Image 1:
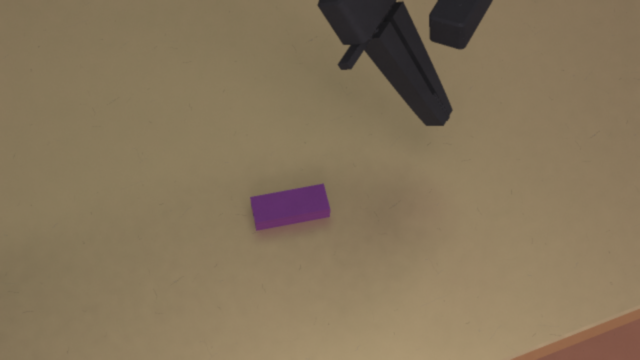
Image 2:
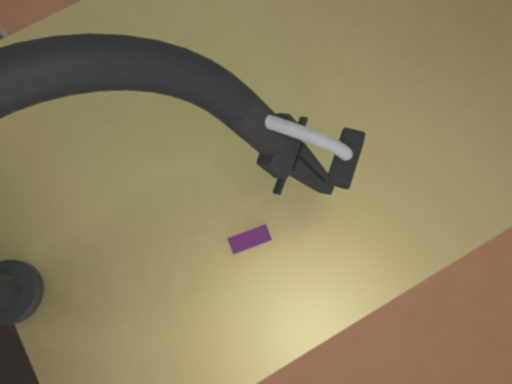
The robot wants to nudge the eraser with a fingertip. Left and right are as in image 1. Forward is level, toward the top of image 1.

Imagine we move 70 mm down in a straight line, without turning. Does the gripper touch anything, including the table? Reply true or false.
true
